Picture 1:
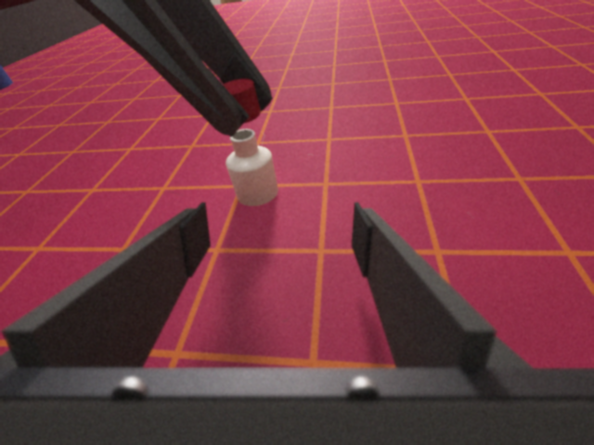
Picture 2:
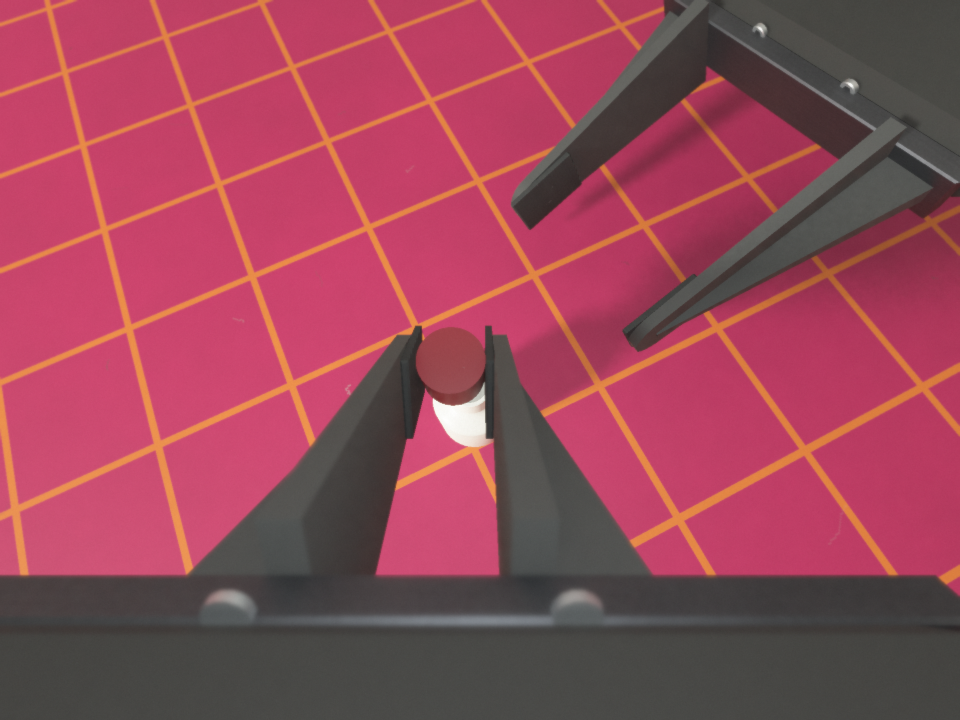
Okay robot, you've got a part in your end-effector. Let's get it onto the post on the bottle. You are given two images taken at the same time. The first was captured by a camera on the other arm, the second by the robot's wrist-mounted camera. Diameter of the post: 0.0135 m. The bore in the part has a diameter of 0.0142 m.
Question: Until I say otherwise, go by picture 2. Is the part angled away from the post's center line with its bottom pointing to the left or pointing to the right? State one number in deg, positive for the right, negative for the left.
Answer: -1.5

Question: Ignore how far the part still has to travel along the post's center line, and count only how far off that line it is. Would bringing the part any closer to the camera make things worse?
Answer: No
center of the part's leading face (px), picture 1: (244, 116)
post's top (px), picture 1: (242, 134)
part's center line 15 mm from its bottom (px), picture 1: (235, 87)
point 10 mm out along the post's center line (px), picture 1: (237, 117)
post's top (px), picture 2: (469, 385)
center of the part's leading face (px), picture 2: (453, 375)
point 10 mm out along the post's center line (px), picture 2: (467, 375)
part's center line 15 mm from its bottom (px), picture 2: (450, 360)
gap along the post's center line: 8.7 mm
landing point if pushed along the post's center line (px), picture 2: (456, 383)
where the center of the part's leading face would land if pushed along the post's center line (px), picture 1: (247, 131)
